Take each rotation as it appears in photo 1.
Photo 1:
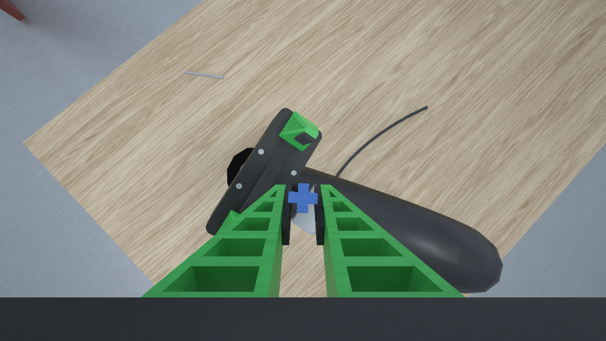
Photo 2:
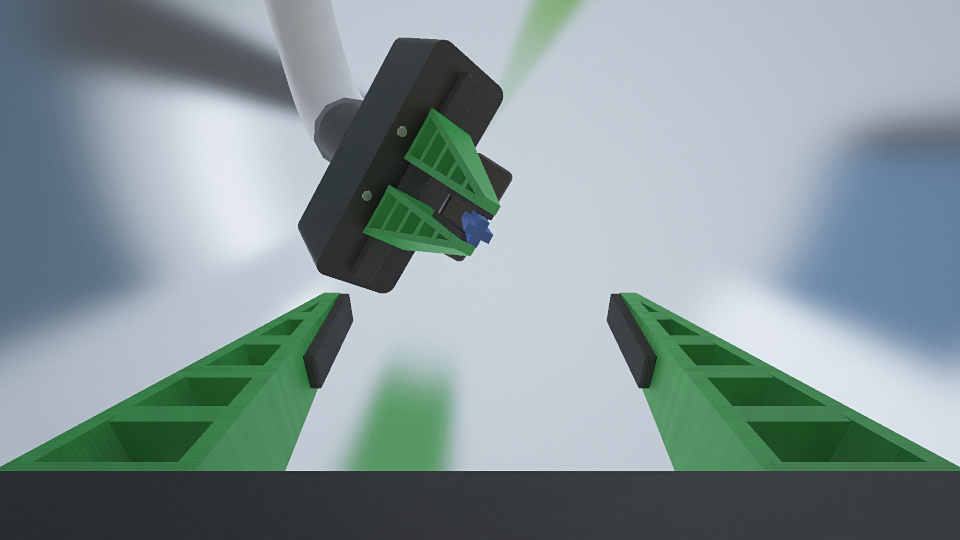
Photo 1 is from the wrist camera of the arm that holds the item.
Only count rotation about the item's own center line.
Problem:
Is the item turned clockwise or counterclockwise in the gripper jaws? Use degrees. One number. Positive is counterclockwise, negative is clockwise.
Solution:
-3
